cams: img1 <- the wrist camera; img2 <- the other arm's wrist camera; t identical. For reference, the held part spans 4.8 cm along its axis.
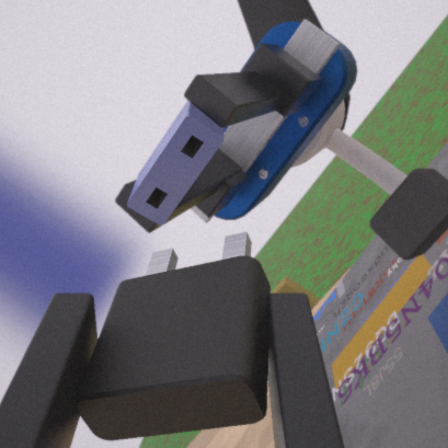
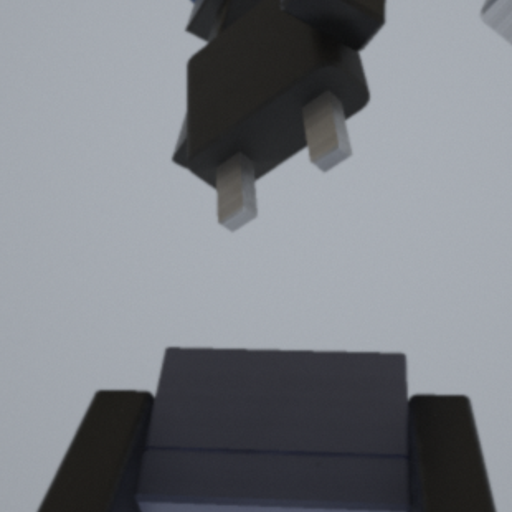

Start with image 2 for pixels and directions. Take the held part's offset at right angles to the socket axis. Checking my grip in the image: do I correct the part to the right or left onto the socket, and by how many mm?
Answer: Right, 4 mm
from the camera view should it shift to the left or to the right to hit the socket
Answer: to the right
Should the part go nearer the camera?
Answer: No
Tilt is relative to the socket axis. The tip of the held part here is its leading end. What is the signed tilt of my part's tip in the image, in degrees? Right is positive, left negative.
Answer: 9°
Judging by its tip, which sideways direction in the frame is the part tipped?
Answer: Right
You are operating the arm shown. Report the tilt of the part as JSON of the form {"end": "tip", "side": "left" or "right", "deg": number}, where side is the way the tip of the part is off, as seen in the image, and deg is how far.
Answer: {"end": "tip", "side": "right", "deg": 9}
